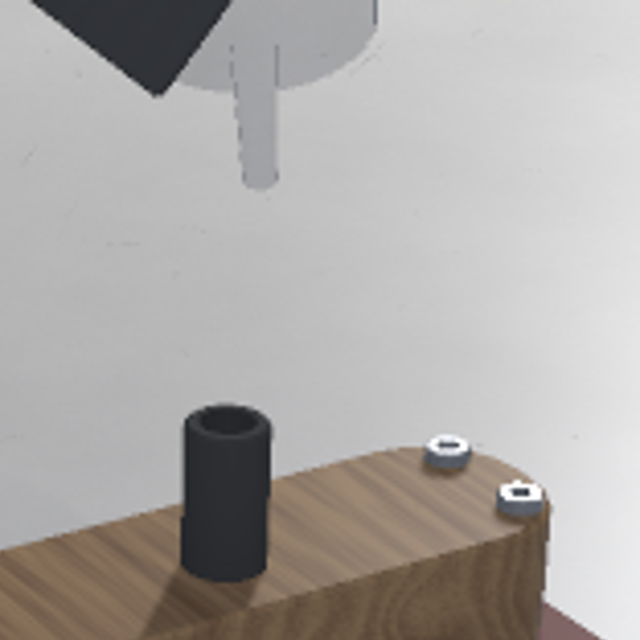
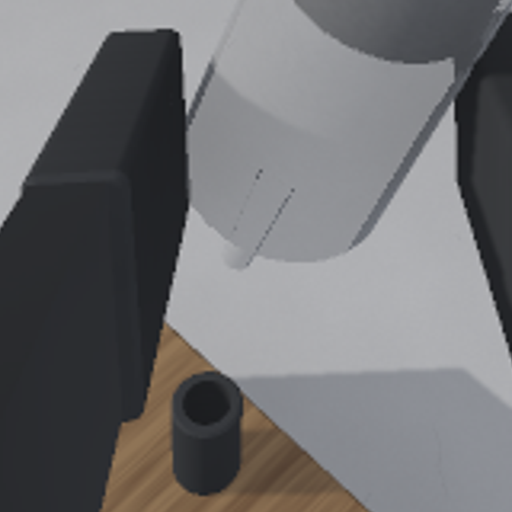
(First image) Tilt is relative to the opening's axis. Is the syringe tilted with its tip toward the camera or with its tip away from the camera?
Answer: It's tilted 15° with its tip away from the camera.
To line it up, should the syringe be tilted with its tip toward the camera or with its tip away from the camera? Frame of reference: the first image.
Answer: Tilt it 15° with its tip toward the camera.
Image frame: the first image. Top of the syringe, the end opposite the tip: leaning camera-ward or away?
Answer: Camera-ward
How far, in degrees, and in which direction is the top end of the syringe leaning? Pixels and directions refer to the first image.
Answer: 4° to the left
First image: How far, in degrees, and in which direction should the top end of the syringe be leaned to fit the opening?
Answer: 4° to the right
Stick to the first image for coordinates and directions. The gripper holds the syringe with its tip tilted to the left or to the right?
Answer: The tip is tilted to the right.
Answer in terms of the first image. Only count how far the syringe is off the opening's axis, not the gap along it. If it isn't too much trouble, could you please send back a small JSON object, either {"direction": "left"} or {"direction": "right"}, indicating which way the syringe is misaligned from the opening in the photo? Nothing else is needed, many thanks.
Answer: {"direction": "right"}
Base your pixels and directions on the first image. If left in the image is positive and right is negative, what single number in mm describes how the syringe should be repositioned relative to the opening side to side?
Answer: +2.3 mm
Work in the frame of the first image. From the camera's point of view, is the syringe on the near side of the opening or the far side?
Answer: The near side.
